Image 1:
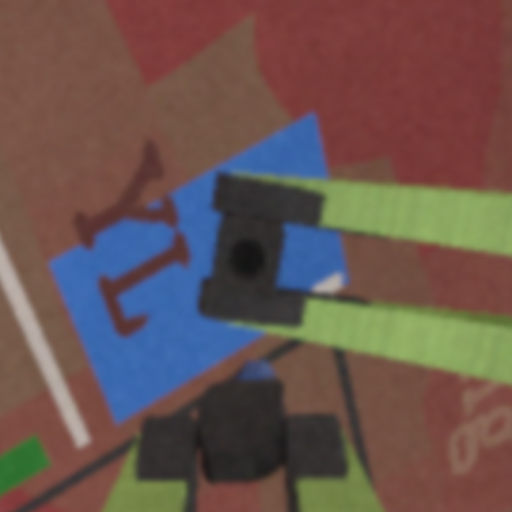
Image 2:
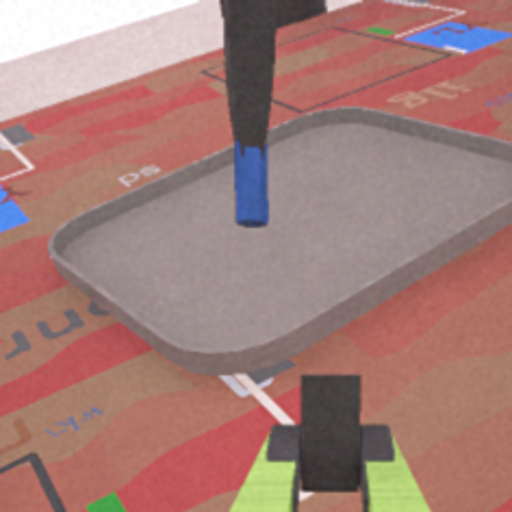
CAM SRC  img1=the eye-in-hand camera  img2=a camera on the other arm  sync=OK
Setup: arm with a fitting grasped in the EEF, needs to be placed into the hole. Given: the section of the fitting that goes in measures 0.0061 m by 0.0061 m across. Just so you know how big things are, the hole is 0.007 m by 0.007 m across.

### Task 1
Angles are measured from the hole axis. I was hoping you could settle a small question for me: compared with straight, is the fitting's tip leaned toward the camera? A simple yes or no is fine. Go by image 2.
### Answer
Yes

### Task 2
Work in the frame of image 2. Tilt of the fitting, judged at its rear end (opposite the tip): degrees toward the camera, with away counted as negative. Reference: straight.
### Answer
-2.6°

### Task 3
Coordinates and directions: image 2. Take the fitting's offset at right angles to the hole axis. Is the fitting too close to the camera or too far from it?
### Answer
Too close

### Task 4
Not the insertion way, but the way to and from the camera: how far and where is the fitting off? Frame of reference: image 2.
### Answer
3 mm too close to the camera

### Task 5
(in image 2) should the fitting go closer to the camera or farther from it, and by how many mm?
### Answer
farther from the camera, 3 mm

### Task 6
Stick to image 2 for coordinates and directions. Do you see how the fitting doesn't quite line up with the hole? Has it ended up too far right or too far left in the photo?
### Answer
It's ended up too far left.

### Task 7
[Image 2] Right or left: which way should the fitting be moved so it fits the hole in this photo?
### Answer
right

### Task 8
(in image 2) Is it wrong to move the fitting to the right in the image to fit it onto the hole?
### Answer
No
